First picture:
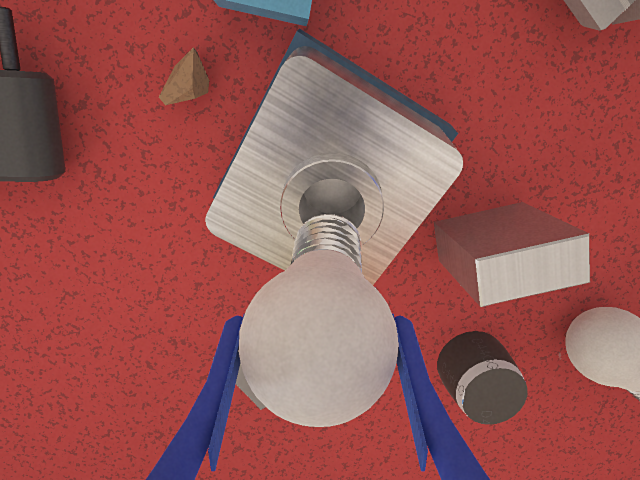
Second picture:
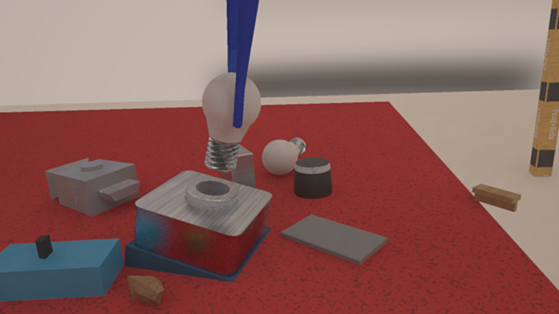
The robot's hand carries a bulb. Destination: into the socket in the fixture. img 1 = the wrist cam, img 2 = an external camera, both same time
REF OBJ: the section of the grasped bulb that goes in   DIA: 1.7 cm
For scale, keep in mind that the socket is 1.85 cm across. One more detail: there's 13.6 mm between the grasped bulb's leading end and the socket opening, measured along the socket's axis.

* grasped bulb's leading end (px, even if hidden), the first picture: [328, 241]
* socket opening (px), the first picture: [331, 210]
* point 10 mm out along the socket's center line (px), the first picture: [331, 226]
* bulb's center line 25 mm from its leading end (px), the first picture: [322, 305]
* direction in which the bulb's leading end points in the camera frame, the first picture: [0.07, -0.53, 0.85]
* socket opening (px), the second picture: [212, 188]
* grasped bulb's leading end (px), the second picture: [220, 165]
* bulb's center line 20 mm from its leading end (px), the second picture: [226, 131]
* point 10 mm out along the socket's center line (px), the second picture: [214, 171]
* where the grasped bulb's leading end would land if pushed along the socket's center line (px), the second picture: [217, 188]
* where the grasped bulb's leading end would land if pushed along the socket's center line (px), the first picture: [329, 217]

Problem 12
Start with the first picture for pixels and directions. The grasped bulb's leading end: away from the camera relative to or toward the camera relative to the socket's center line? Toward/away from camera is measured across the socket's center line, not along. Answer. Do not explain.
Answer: away

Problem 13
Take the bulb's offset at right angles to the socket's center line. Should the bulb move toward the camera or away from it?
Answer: toward

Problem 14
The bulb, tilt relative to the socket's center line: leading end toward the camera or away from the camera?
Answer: toward

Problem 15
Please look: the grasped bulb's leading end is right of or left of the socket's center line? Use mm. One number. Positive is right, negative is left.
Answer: -1

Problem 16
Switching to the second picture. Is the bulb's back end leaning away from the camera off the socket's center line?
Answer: no

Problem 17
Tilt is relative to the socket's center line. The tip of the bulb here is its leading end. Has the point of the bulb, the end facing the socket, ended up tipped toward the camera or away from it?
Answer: Away from it
